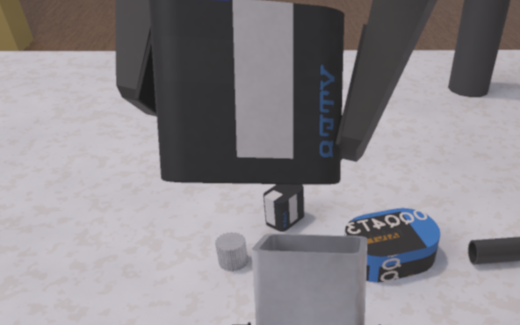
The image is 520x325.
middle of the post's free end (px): (312, 243)
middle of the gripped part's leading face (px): (254, 178)
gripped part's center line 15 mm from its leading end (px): (252, 79)
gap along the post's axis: 14.3 mm
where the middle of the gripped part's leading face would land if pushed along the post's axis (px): (258, 263)

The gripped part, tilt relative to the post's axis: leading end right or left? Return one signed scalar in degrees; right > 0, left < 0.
-1

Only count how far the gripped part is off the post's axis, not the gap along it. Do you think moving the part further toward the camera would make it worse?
Yes

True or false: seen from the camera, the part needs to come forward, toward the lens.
False

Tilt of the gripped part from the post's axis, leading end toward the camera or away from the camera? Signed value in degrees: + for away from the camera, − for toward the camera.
-4

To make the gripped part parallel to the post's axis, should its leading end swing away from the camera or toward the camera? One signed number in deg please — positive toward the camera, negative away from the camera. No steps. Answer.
-4

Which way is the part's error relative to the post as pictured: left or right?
Left

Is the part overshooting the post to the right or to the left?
left

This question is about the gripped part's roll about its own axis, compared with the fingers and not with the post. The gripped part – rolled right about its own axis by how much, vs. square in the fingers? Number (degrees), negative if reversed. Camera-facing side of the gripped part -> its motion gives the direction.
15

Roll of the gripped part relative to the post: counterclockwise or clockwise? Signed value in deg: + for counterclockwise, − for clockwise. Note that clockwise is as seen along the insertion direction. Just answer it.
14
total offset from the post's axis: 14.7 mm
